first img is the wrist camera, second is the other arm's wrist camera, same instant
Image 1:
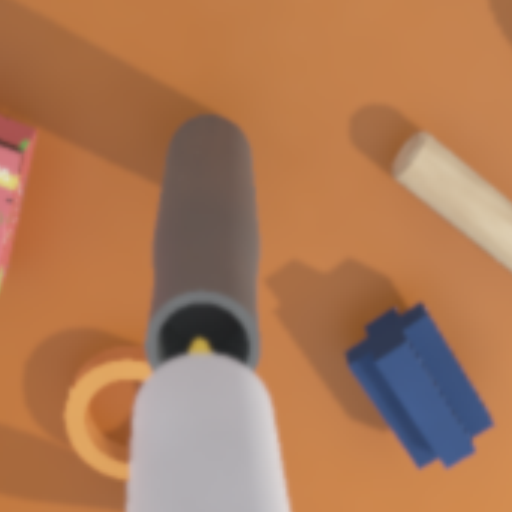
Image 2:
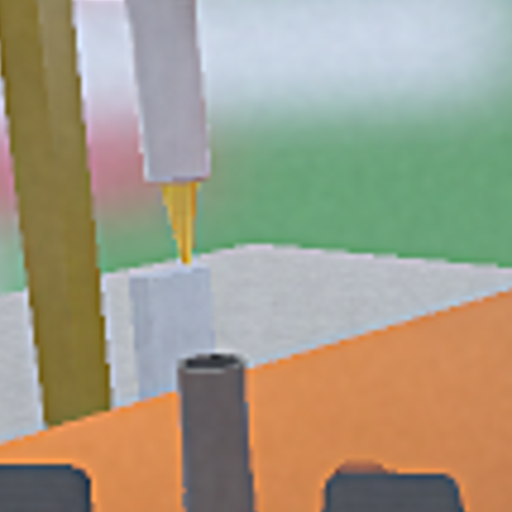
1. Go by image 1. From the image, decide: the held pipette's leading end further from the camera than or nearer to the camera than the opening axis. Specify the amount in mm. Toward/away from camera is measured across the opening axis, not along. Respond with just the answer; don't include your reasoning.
Nearer, 12 mm
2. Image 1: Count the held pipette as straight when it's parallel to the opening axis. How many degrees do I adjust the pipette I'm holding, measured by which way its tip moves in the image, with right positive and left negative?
2°
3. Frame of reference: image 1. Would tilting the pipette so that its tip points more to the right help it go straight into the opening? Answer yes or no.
yes
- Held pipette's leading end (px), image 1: (199, 346)
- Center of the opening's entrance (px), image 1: (203, 348)
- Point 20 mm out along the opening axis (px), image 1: (201, 402)
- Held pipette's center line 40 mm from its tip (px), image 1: (207, 500)
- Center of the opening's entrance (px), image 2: (210, 362)
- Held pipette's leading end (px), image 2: (187, 265)
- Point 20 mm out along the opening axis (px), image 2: (206, 289)
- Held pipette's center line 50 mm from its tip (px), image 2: (165, 52)
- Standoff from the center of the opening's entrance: 28 mm
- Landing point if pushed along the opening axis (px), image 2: (194, 373)
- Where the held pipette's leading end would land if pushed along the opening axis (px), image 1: (202, 273)
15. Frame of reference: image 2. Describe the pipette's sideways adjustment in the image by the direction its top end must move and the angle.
Right, 2°
